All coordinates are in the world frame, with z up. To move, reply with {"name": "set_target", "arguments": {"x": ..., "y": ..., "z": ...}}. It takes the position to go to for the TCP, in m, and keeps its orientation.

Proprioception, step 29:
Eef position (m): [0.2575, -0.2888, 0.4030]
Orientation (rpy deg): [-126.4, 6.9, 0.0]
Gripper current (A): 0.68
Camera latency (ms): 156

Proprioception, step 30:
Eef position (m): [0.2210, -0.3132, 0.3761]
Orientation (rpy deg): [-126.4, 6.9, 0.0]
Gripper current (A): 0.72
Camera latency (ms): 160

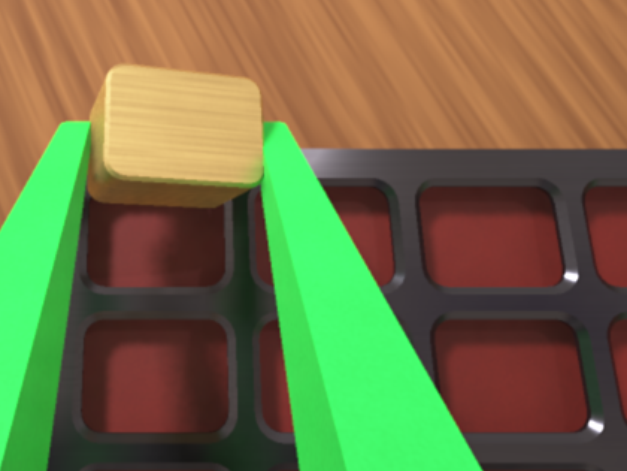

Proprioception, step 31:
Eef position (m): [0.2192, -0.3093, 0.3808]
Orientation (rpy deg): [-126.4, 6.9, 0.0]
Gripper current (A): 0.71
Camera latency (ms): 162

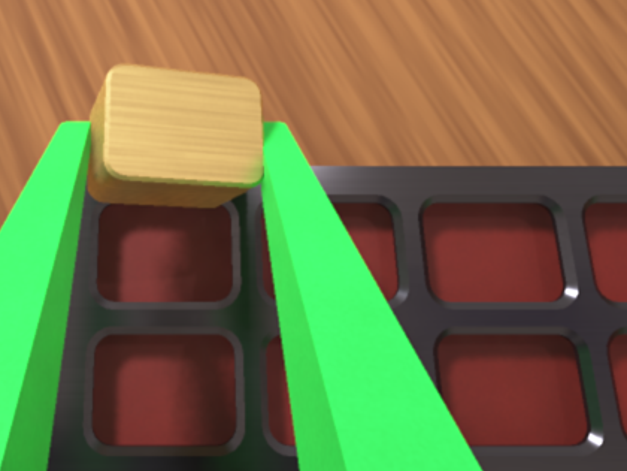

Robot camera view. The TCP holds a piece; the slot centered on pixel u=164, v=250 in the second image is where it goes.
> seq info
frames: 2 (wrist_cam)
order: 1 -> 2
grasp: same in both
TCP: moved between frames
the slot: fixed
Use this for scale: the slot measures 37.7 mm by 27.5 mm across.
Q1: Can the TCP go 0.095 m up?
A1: {"name": "set_target", "arguments": {"x": 0.2192, "y": -0.3093, "z": 0.4758}}

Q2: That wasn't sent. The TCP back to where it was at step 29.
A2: {"name": "set_target", "arguments": {"x": 0.2575, "y": -0.2888, "z": 0.4030}}
